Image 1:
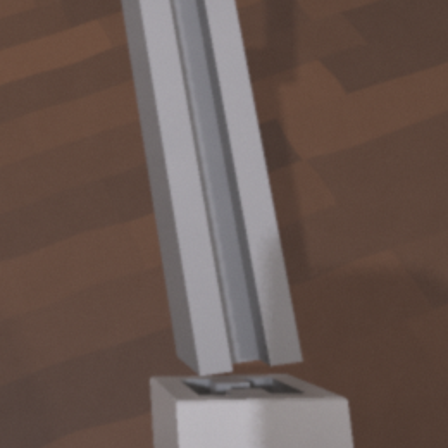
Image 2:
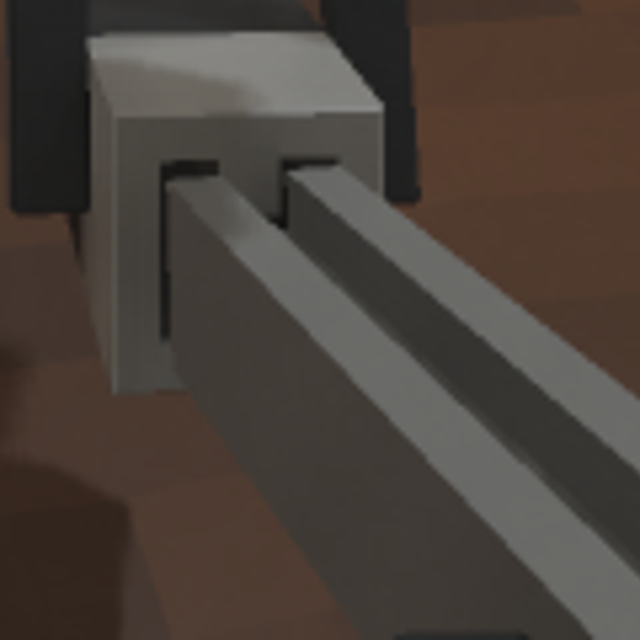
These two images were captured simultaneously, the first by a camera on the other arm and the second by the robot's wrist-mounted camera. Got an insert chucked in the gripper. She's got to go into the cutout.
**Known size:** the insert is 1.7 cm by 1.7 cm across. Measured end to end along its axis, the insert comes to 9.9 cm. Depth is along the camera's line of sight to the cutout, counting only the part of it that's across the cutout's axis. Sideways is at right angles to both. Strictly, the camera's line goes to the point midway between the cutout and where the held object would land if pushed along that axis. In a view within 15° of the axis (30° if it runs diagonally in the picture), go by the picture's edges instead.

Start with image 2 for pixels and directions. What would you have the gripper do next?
Tilt the insert's tail end 7° left, pivoting on its leading end. Then slide it straight in.
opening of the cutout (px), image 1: (238, 385)
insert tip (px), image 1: (235, 358)
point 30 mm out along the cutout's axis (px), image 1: (222, 210)
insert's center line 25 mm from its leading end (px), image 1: (210, 213)
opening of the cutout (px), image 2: (249, 250)
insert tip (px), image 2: (257, 266)
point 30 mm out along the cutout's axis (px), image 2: (312, 383)
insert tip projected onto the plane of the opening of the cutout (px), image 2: (249, 249)
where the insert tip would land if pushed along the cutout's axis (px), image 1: (238, 386)
